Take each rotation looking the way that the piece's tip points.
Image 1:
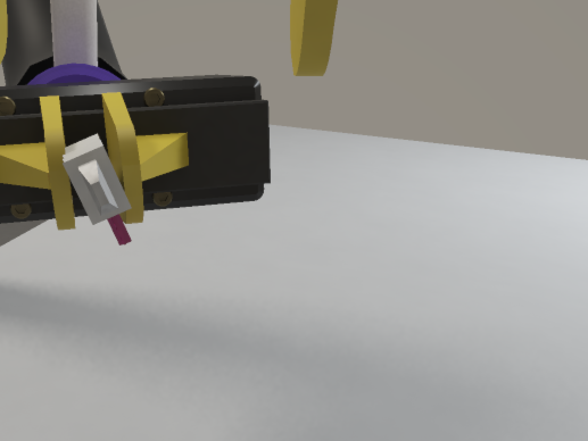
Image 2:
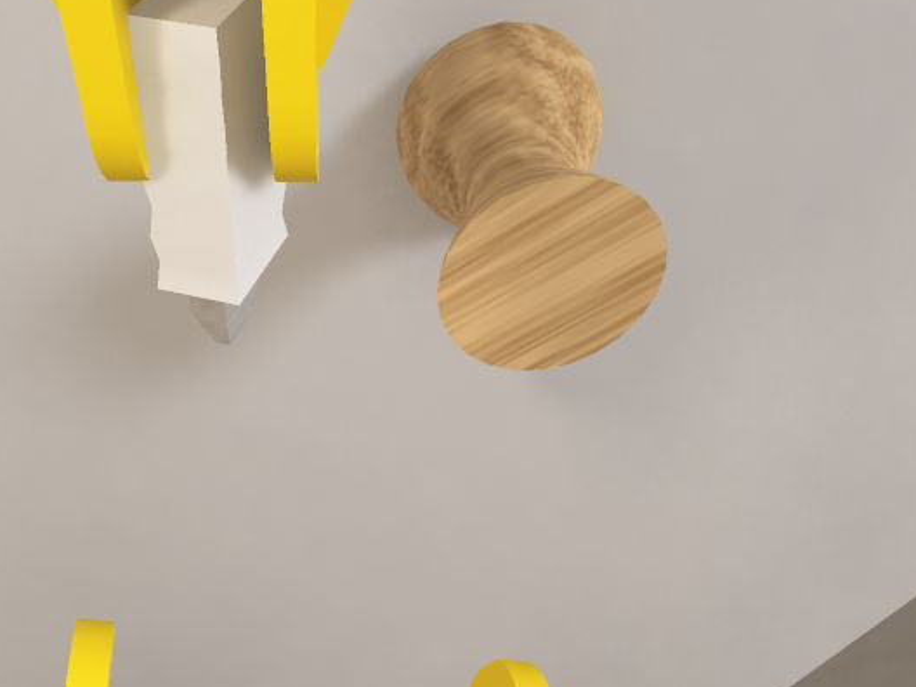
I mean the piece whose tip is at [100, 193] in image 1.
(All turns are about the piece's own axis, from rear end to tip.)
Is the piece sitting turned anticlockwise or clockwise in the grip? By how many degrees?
Clockwise, 19 deg

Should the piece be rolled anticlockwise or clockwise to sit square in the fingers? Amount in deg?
Anticlockwise, 19 deg
